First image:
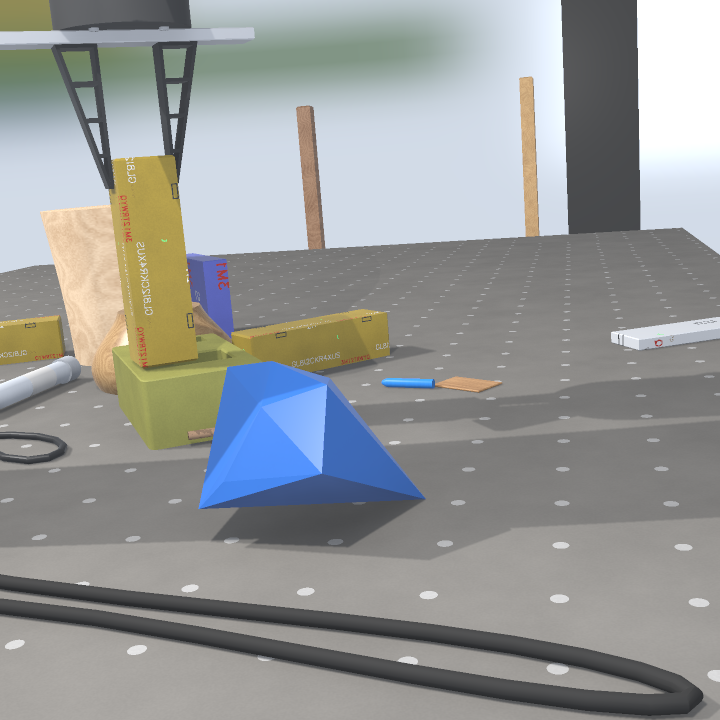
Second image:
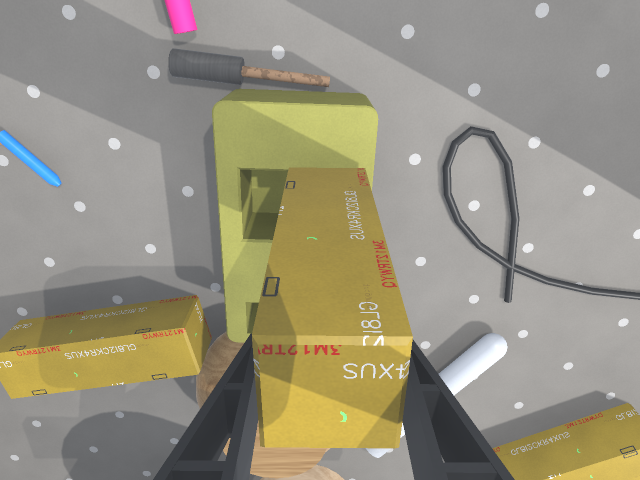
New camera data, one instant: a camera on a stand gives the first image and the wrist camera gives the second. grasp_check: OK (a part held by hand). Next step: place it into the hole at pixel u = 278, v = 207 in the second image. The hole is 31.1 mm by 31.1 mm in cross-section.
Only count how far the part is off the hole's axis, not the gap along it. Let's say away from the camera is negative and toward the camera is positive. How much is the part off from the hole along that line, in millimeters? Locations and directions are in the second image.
+5.2 mm
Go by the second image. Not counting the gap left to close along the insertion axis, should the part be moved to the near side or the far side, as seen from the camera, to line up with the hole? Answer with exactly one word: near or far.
far
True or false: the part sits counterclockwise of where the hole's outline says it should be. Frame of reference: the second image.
True.
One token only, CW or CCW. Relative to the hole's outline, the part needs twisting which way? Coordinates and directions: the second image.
CW
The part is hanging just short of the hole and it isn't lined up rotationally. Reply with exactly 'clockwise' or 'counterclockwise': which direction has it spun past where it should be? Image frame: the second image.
counterclockwise
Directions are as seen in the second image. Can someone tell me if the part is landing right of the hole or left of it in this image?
It's landing right of it.
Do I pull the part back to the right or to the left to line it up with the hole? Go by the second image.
left
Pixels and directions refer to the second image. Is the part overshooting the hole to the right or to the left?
right
